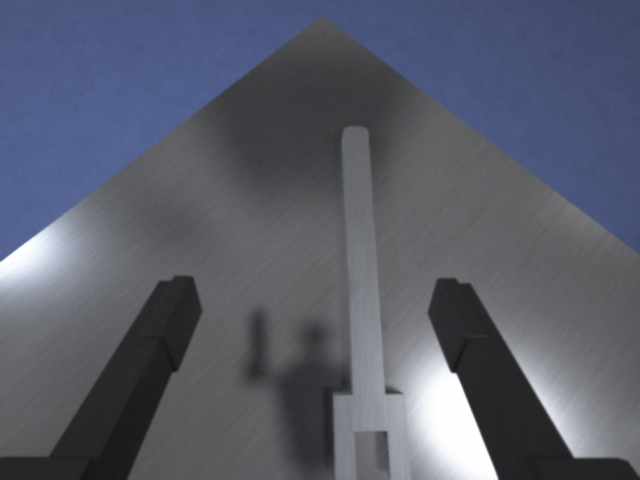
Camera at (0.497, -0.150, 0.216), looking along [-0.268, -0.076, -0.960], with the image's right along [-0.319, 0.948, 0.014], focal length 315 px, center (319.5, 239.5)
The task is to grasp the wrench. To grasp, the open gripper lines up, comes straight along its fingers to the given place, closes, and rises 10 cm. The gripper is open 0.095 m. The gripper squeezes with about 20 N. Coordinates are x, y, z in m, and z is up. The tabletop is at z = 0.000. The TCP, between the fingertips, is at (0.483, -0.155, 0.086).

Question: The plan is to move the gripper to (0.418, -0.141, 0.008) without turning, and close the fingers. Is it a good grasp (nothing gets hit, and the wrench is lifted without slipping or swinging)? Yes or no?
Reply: Yes

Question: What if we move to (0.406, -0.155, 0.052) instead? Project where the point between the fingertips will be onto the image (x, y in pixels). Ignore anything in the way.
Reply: (358, 173)

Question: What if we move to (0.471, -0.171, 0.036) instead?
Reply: (296, 274)

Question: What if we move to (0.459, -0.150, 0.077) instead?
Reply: (343, 249)

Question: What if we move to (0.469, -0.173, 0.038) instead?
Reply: (293, 270)

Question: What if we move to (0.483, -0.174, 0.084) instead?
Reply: (271, 280)

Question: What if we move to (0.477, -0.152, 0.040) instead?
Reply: (323, 294)

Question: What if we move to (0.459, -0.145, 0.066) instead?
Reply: (350, 258)

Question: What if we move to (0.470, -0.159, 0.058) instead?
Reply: (315, 273)
